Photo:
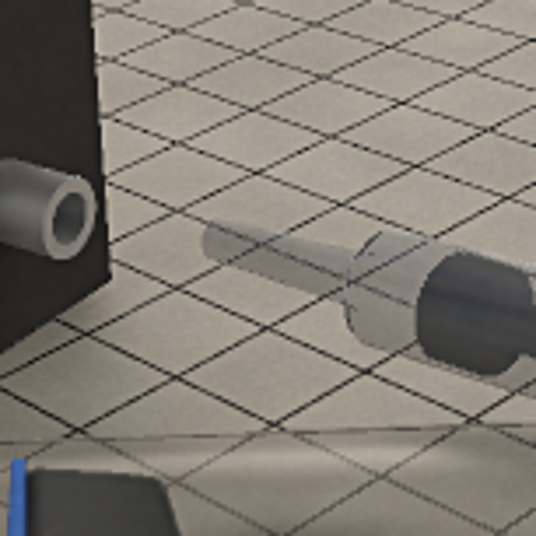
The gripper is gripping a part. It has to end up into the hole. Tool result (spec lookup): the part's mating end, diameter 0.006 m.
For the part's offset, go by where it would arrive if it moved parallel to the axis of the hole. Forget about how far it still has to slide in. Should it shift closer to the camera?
No

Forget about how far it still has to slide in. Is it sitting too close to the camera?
Yes

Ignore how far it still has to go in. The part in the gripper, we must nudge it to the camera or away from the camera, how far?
Away from the camera, 2 mm.

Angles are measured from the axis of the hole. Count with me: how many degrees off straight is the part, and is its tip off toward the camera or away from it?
10 degrees, away from the camera.

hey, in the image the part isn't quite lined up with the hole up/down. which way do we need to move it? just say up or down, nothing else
down

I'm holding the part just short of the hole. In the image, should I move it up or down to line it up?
down

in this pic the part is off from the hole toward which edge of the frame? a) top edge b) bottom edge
a
